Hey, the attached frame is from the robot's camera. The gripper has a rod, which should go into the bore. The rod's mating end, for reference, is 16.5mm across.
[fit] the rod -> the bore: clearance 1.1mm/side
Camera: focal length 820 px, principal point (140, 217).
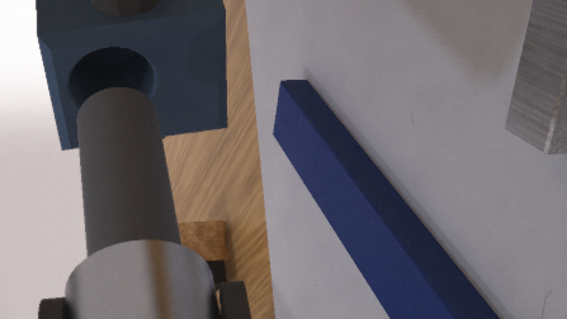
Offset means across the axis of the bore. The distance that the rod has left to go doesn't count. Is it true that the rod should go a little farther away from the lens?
Yes

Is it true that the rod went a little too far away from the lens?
No

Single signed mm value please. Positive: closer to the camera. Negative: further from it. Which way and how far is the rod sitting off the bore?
1.9
